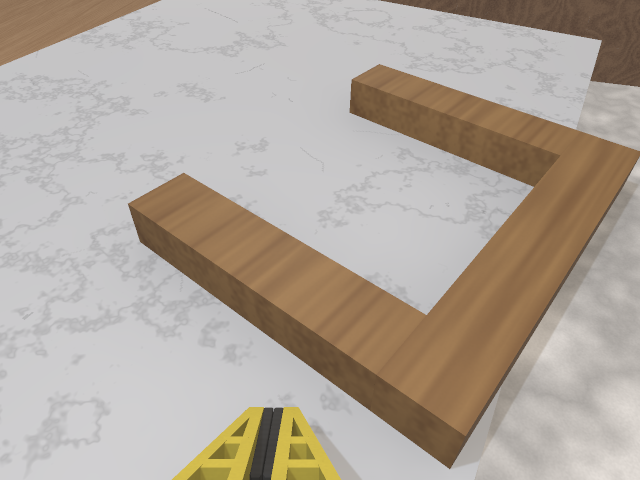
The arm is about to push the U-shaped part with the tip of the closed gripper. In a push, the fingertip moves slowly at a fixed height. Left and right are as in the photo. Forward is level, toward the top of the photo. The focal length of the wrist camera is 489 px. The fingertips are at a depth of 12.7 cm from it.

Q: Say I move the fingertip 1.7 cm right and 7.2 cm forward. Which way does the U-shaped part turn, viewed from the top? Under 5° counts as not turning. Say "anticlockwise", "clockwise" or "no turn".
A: clockwise

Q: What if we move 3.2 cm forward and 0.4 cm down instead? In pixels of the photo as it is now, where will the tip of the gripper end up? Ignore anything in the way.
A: (281, 327)

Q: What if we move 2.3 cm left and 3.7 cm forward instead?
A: (208, 307)

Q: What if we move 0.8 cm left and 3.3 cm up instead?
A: (230, 344)

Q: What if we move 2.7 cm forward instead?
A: (280, 334)

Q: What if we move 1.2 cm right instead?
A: (318, 418)

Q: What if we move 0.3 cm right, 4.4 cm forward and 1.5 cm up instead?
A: (292, 259)
